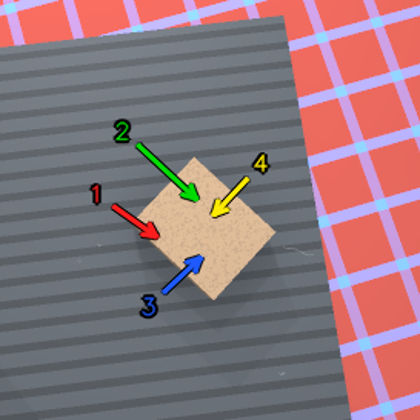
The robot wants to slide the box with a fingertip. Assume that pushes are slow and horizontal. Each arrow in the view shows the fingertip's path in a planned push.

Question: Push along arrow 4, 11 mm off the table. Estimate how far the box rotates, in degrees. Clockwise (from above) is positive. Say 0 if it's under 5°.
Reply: 0
